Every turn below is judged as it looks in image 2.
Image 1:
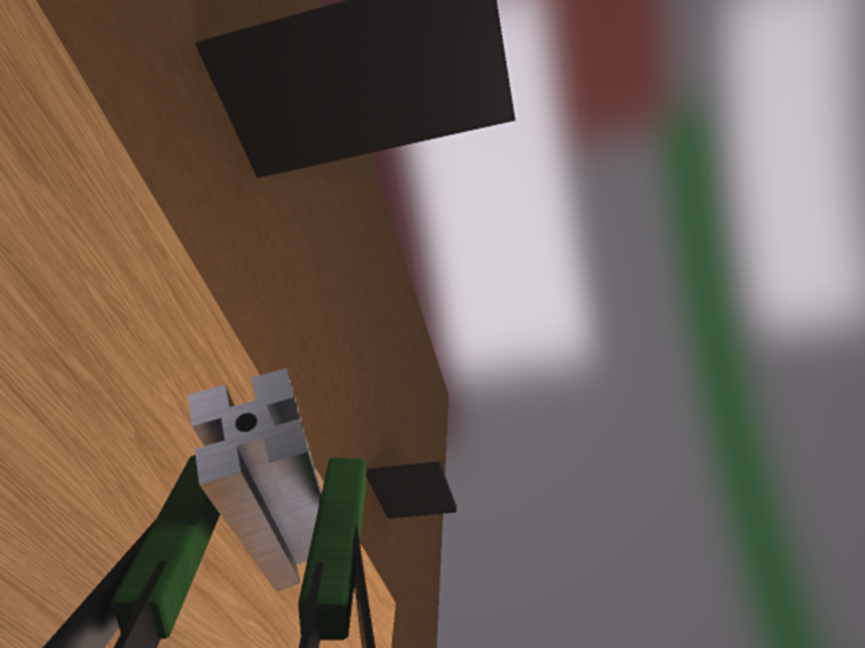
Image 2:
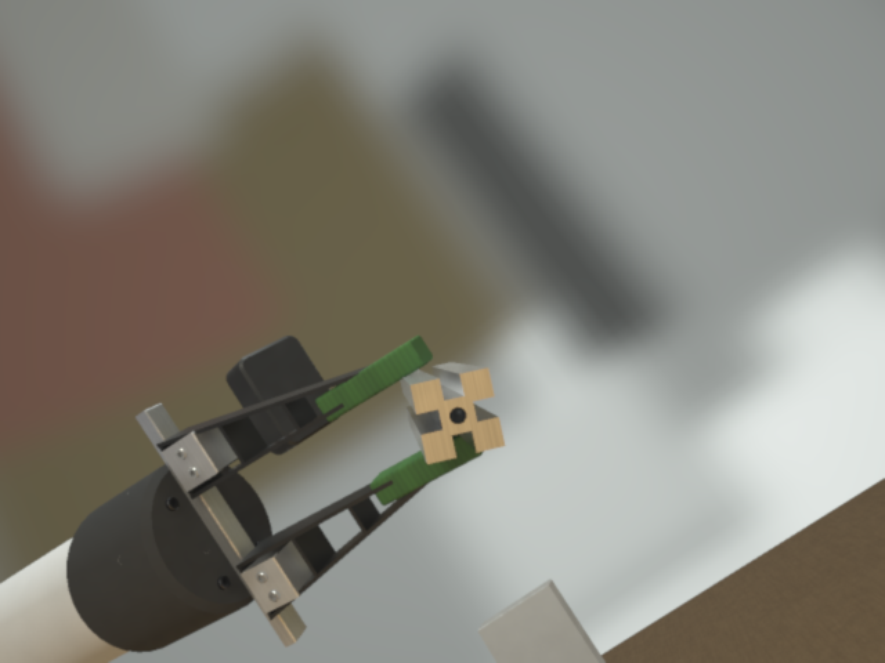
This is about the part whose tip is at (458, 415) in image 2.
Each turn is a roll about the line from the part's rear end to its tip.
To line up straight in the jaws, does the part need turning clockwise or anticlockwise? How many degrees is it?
20° anticlockwise
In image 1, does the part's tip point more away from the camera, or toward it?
away
